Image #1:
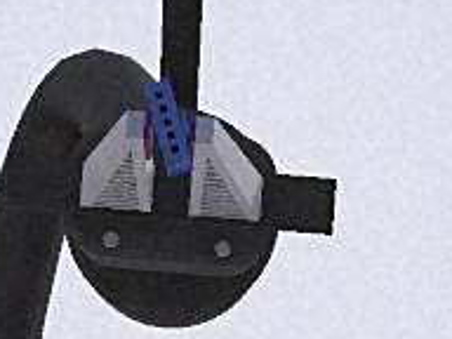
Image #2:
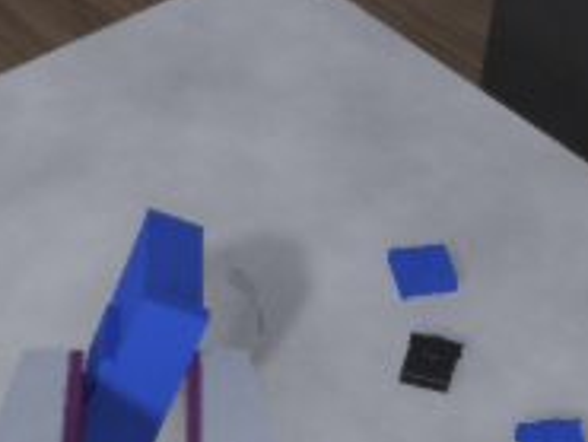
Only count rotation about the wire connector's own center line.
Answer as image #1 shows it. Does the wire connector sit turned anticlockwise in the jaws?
Yes
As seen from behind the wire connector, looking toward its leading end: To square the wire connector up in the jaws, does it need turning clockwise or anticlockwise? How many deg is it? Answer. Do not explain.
Anticlockwise, 21 degrees
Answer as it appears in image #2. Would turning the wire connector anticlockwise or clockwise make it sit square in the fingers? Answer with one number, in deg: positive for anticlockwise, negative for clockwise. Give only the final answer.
21
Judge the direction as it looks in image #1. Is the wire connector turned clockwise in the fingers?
No
